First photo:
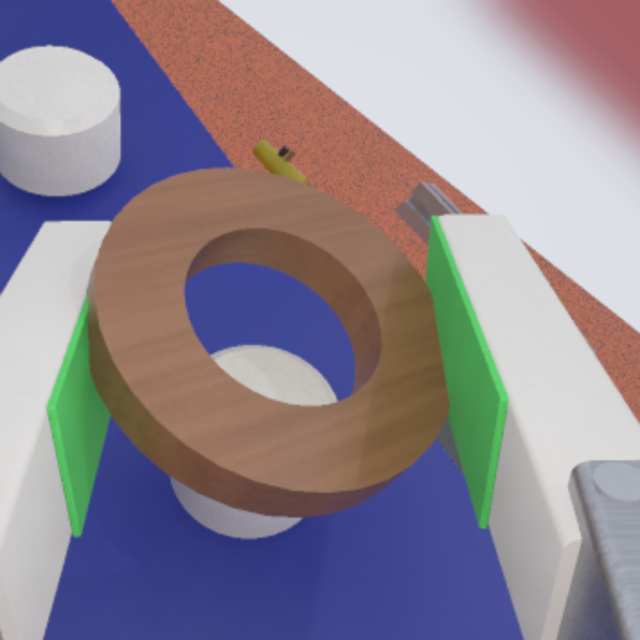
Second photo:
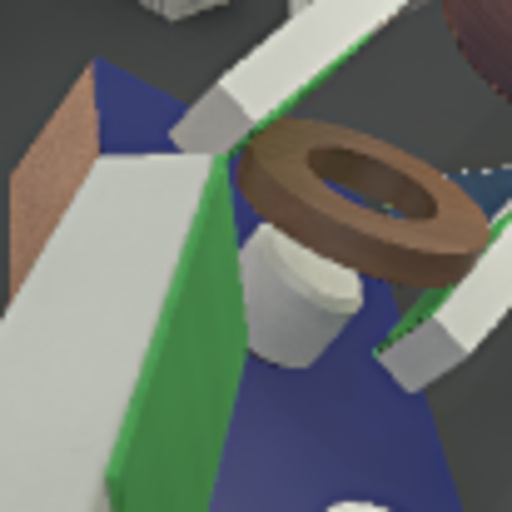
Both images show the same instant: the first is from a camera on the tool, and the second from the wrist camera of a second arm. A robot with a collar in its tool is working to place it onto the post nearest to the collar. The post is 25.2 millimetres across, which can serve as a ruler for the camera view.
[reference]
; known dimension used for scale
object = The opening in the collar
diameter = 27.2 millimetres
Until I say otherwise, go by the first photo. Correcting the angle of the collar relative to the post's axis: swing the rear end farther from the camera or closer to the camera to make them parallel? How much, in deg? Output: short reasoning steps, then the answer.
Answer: Leading end at (264,343)
10 mm back along its center line: (293,301)
If it were straight, that would be at (274,299)
The difference has a component of 4.0 px farther from the camera
At about 6.32 px/mm, that's 4.0 / 6.32 = 0.6 mm
Its rear end leans asin(0.6 / 10) = 3° that way, so its leading end points closer to the camera
So: 3 degrees closer
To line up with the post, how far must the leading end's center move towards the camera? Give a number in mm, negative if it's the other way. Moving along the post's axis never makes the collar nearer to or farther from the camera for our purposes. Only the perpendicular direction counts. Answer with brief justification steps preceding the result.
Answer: The first photo: leading end at (264,343), post at (259,409)
The second photo: leading end at (357,217), post at (316,259)
Let g be the gap along the axis, d the offset away from the first photo's camera, and s the offset to the right in the first photo
s ≈ -1.4 mm
In the first photo it looks 8.7 mm out along the axis: 0.5 g + 0.87 d + 0.01 s = 8.7
In the second photo it looks 11.2 mm out along the axis: 0.91 g - 0.4 d + 0.08 s = 11.2
Solving: g = 13.4 mm, d = 2.3 mm
So: 2.3
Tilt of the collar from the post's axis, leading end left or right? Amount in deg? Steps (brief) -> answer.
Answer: Leading end at (264,343)
10 mm back along its center line: (293,301)
If it were straight, that would be at (274,299)
The difference has a component of 19.4 px right
At about 7.99 px/mm, that's 19.4 / 7.99 = 2.4 mm
Its rear end leans asin(2.4 / 10) = 14° that way, so its leading end points left
So: 14 degrees left
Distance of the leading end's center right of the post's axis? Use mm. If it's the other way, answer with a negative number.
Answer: -1.4
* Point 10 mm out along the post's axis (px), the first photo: (268,373)
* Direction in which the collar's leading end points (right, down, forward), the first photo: [-0.38, 0.57, 0.73]
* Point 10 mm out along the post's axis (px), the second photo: (346,223)
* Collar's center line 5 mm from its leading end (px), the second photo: (367,195)
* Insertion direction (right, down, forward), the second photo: [-0.63, 0.69, 0.35]
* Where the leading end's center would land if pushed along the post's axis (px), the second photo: (316,266)
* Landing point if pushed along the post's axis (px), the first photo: (253,394)
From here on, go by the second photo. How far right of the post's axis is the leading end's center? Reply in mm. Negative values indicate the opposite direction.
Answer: 0.9
